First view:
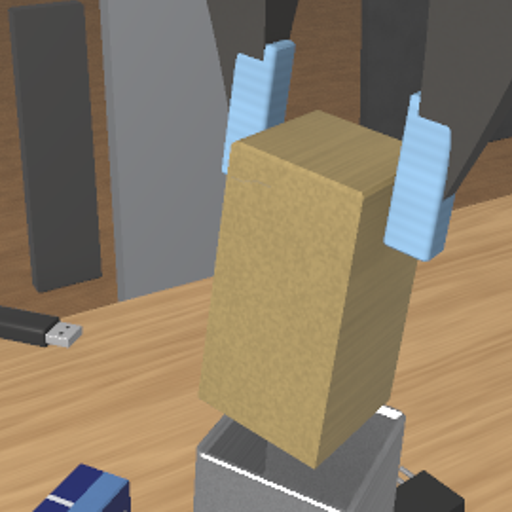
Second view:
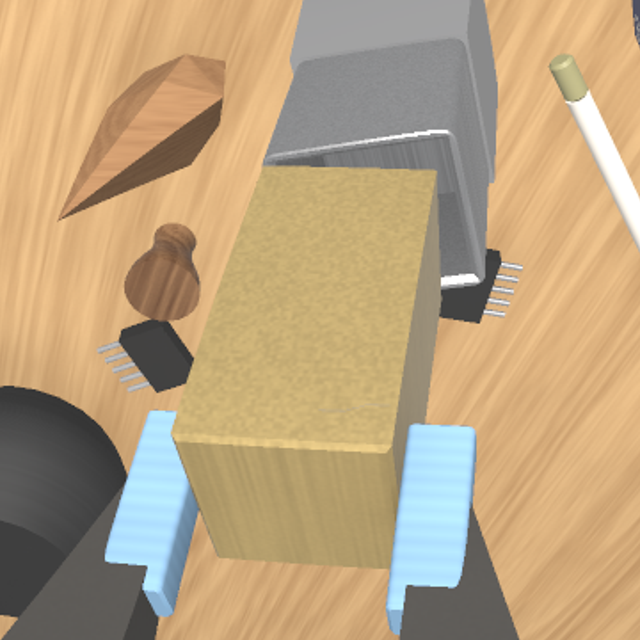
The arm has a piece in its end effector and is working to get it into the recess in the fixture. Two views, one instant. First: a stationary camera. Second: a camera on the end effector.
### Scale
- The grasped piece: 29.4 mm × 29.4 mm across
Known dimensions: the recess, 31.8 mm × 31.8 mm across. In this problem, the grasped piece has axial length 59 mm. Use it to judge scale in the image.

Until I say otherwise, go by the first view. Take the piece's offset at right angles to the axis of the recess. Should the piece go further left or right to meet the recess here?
right
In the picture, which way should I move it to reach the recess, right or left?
right
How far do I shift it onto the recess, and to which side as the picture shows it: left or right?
2.7 mm to the right
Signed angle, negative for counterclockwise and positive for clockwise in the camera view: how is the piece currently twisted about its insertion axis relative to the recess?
10°
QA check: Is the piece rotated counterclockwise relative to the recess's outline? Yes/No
No
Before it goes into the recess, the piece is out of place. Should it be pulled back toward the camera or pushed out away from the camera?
Pushed out
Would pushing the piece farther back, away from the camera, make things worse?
No
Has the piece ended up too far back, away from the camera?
No
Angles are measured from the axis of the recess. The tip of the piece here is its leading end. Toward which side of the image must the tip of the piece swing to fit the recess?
Right
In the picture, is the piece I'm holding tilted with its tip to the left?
Yes
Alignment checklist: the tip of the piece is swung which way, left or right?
left
